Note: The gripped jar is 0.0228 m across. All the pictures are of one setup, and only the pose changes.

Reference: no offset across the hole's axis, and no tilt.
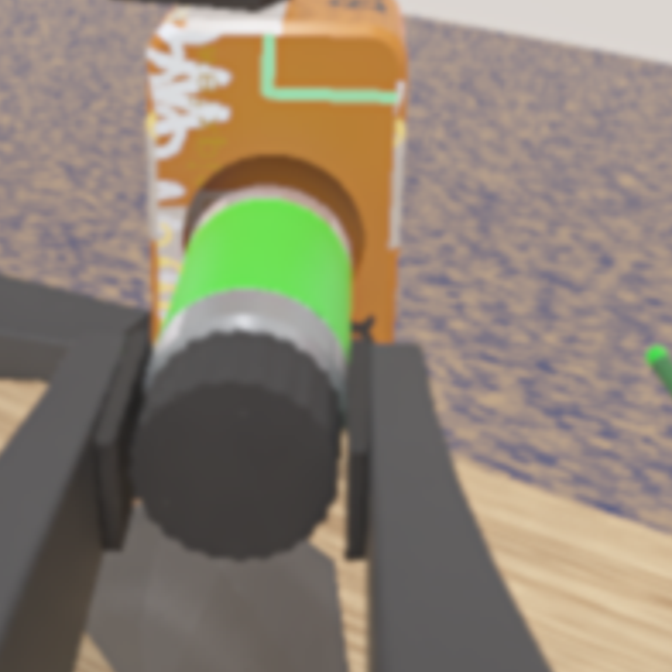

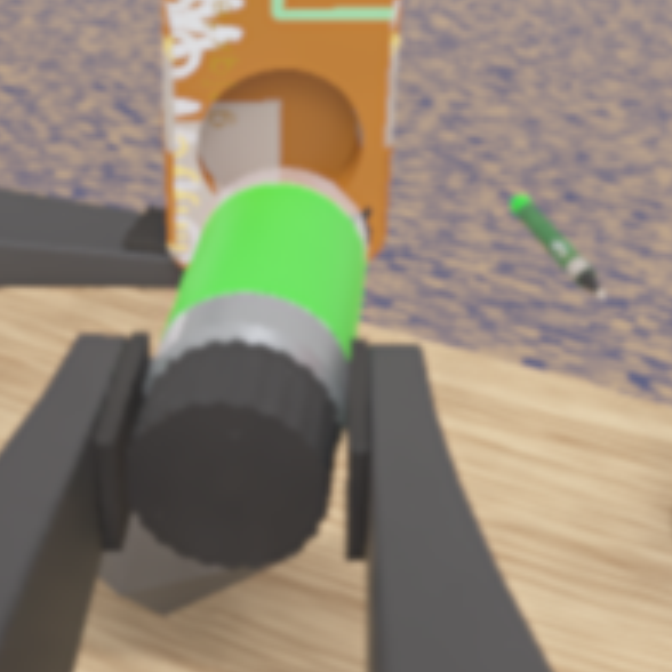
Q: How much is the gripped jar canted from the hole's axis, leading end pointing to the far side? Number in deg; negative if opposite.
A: 4
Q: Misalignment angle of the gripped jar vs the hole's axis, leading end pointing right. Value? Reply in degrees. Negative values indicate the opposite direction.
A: 12
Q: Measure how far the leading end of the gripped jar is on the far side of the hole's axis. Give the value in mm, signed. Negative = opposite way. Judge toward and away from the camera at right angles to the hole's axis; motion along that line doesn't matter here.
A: 0
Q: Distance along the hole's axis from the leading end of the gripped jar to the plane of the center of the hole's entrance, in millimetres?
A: 30 mm

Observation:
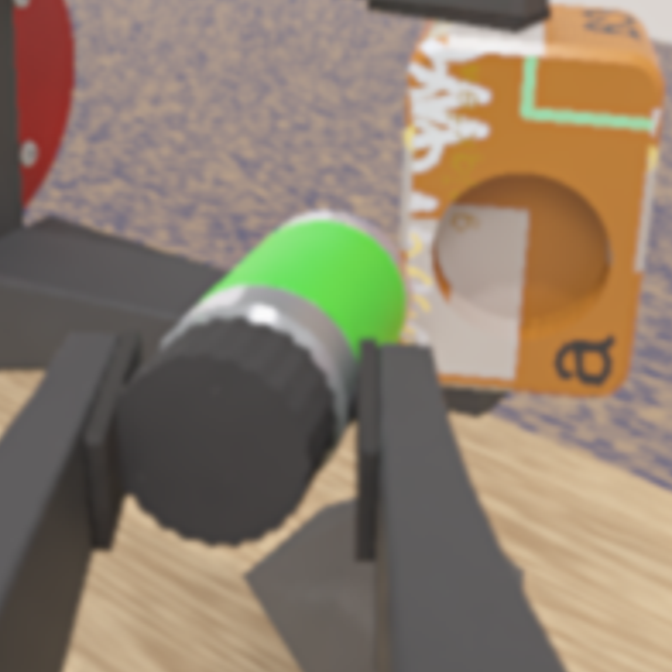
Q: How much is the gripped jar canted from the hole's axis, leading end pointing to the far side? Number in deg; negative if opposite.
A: 5
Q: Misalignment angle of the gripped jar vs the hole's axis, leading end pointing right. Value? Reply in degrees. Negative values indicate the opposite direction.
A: 5
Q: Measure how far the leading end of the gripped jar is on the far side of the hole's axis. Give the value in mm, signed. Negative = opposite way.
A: 5
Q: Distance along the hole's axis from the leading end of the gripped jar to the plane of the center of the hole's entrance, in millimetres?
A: 12 mm

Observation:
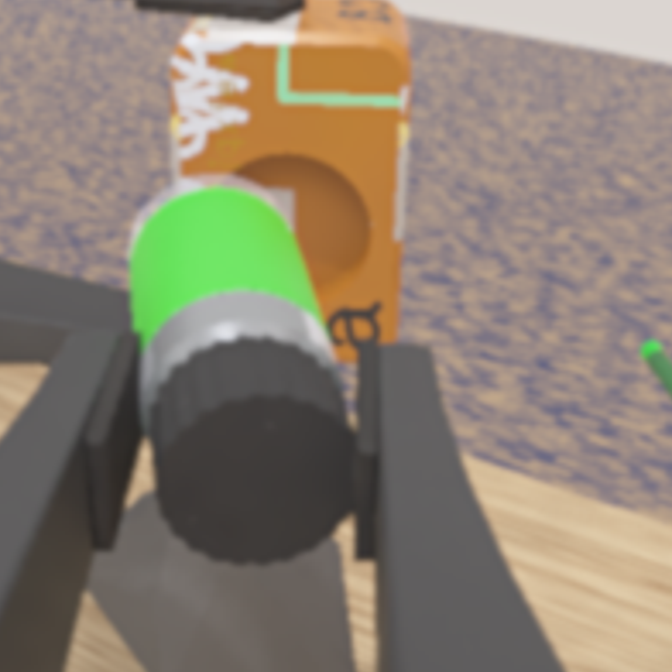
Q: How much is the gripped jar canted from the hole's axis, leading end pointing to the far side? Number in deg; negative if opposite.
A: -1
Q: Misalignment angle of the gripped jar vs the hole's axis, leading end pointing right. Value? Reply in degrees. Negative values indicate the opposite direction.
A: -11
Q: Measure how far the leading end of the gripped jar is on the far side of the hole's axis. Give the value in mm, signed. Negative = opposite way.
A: -5
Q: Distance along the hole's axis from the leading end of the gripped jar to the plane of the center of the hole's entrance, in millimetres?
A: 23 mm

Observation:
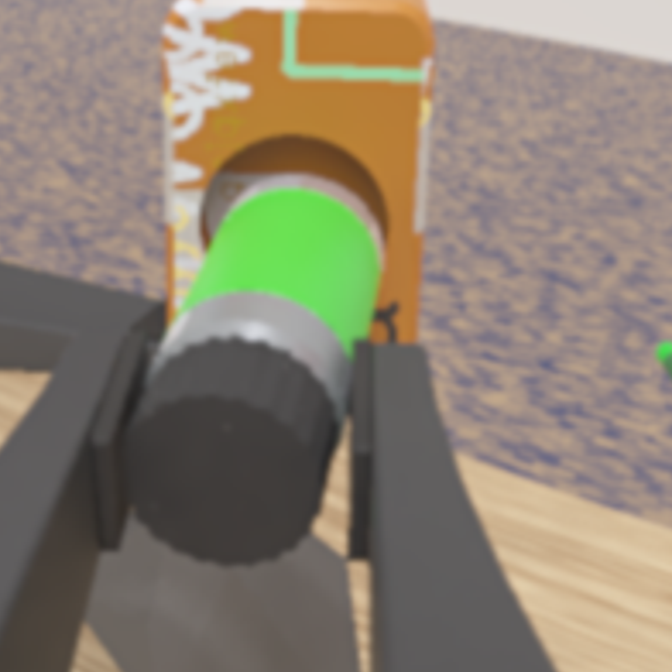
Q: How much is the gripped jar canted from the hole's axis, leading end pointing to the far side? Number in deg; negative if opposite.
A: -4
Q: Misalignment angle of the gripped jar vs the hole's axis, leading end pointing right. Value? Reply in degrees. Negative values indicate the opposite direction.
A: 6
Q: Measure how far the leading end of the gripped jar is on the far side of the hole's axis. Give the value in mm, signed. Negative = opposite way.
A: 2
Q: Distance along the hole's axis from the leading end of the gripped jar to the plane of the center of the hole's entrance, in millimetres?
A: 1 mm

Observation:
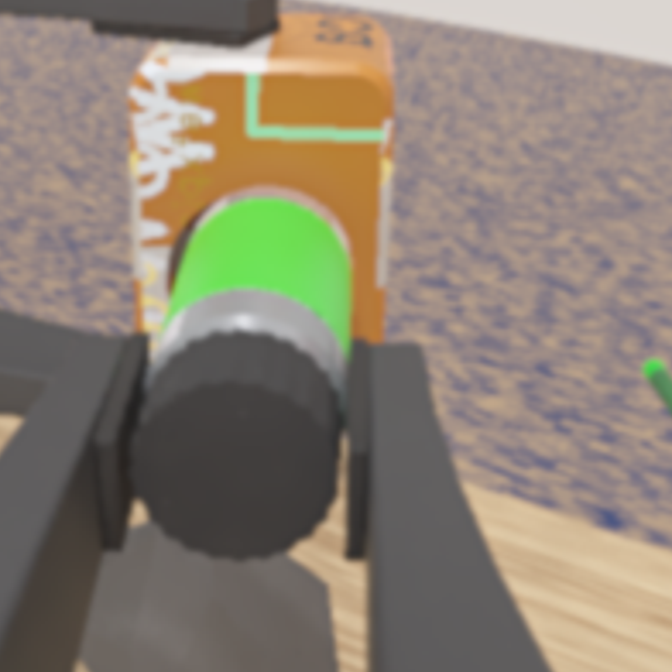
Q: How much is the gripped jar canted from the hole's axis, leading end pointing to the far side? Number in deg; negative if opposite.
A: 0
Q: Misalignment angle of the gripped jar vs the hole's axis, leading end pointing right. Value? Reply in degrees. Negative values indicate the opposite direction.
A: 0
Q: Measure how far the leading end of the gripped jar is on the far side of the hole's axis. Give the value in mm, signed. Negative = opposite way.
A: -4
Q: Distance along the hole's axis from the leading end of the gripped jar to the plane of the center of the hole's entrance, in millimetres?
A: 2 mm

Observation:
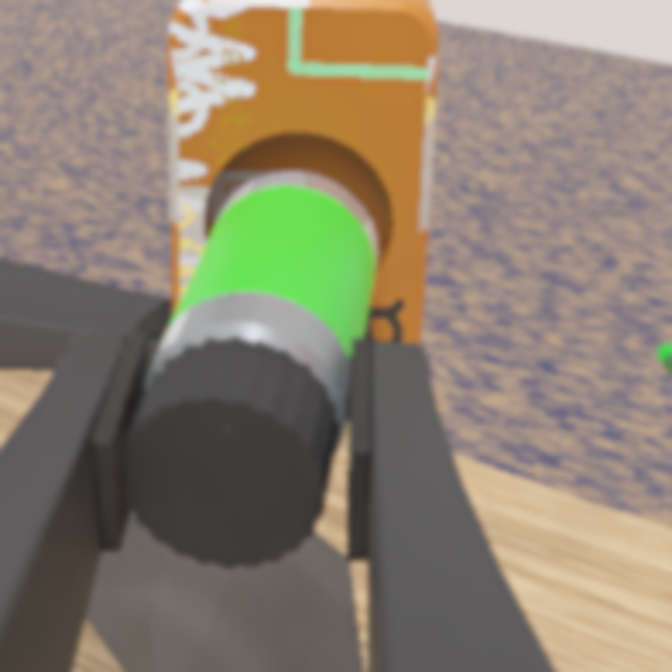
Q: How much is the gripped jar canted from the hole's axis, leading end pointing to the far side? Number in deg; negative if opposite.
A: -5
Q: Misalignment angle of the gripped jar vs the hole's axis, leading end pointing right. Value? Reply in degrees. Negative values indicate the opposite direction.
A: 5
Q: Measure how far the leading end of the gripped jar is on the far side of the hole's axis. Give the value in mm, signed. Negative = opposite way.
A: 2
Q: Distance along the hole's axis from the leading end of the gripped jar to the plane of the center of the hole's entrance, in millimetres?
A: 2 mm

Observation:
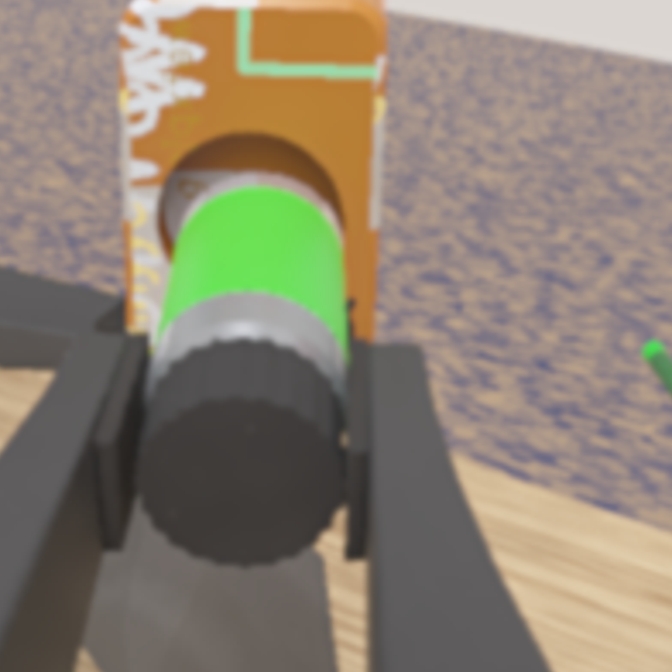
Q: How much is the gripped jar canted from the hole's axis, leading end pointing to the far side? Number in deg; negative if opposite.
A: -3
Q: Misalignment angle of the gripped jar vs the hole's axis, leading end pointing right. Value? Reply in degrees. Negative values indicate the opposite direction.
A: -3
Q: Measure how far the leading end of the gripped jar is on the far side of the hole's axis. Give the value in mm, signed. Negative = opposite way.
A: 2
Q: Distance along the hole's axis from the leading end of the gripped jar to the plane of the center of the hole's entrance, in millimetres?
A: 2 mm
